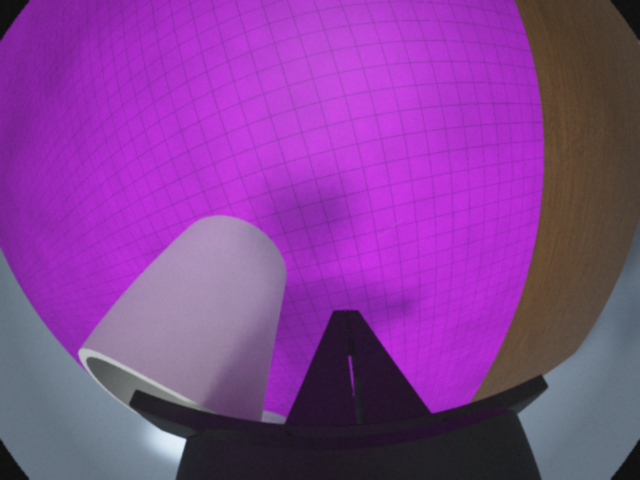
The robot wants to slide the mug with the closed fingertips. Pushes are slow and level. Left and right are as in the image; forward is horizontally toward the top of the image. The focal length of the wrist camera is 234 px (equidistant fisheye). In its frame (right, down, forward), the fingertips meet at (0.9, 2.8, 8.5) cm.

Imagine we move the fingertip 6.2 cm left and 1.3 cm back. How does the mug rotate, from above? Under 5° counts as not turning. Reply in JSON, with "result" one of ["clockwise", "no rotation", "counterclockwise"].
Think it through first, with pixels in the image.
The push goes from (345, 314) to (203, 327).
In the image, it goes mostly left.
The center of mass is at (210, 326). Projected to the push's height, it's at (205, 338).
The push's line passes above the center of mass.
Pushing left, above the center of mass, turns it counterclockwise.
Answer: {"result": "counterclockwise"}

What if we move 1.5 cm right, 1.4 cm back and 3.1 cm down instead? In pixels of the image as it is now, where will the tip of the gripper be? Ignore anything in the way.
(366, 289)

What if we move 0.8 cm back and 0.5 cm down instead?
(342, 318)

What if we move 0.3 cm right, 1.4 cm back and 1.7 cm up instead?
(354, 371)

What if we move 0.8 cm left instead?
(325, 314)
